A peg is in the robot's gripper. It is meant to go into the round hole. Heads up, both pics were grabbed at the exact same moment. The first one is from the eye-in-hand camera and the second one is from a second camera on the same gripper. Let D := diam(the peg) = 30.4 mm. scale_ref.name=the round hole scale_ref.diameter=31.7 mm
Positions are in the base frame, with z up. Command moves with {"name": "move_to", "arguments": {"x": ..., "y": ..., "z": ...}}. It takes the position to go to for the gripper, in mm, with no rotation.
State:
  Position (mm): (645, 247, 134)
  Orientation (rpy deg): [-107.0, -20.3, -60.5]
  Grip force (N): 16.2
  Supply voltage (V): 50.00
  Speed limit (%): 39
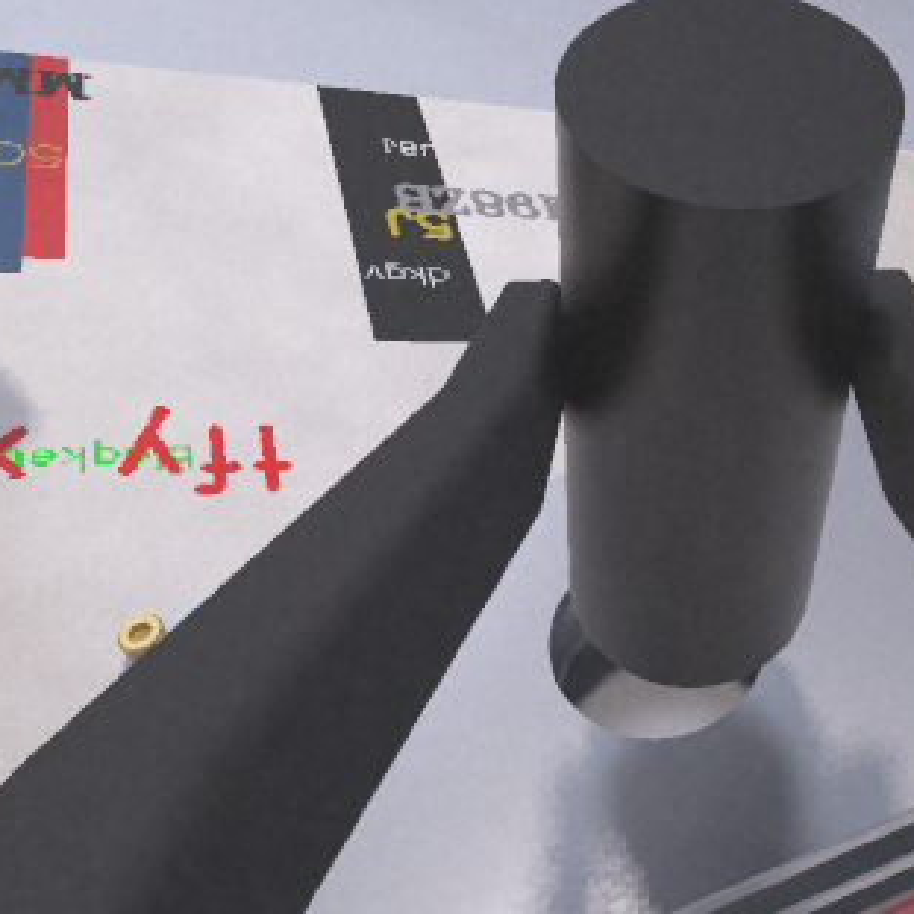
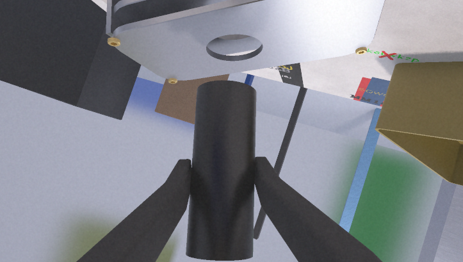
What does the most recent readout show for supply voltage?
50.00 V
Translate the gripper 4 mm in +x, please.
{"name": "move_to", "arguments": {"x": 649, "y": 247, "z": 134}}
